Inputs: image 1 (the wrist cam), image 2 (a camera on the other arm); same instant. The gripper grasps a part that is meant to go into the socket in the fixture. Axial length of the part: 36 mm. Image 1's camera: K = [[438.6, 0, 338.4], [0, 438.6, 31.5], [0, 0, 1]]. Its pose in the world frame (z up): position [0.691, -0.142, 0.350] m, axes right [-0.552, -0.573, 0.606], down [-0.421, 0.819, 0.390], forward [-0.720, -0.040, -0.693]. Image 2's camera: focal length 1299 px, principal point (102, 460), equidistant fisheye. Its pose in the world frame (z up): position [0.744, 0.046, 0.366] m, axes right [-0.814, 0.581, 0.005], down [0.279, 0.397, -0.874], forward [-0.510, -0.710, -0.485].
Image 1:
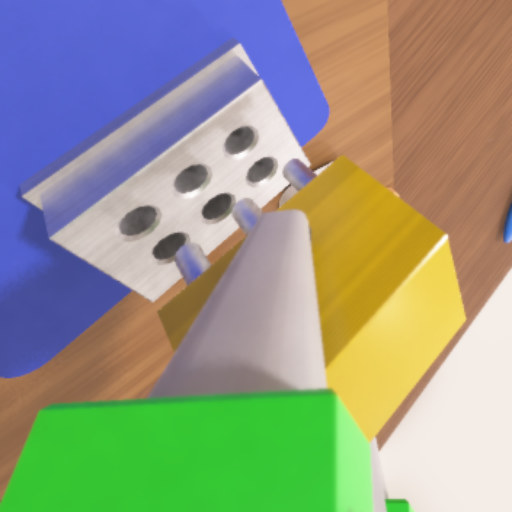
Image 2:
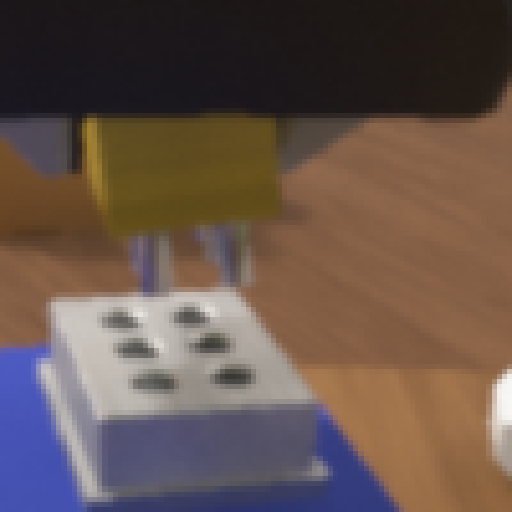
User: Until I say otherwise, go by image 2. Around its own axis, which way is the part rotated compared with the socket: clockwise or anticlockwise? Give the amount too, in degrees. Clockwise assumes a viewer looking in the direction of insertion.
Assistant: clockwise, 6°
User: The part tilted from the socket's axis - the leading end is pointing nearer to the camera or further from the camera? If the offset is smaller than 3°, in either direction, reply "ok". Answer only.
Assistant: ok
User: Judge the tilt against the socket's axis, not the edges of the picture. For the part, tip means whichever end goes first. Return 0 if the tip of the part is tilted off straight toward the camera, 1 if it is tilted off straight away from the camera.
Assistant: 0
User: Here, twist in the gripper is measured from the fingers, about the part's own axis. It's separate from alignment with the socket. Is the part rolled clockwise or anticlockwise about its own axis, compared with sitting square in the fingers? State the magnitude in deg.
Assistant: 0°
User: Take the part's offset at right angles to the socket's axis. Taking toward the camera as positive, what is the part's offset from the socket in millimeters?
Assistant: -5 mm
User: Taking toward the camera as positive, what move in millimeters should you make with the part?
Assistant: 5 mm
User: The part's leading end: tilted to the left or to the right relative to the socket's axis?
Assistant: right
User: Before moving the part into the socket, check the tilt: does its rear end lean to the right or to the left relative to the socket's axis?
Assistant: left
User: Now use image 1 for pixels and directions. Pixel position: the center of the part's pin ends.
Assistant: (254, 227)
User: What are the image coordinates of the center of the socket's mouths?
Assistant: (206, 195)
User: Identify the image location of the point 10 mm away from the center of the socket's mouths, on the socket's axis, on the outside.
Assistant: (226, 228)
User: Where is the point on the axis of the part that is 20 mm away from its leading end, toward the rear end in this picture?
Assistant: (311, 299)
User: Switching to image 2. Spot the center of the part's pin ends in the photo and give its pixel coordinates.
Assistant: (186, 263)
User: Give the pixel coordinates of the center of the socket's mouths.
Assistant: (174, 345)
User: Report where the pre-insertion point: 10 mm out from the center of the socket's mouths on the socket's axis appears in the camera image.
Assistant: (176, 287)
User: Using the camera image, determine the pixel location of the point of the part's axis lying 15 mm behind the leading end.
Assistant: (176, 172)
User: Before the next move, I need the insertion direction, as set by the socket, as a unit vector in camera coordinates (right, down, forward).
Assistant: [0.00, 0.87, 0.49]
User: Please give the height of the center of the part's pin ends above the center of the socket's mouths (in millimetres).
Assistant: 12 mm
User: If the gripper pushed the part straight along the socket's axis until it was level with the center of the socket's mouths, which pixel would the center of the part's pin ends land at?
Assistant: (183, 334)
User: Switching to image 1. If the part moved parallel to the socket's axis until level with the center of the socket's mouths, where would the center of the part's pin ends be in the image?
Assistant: (227, 187)
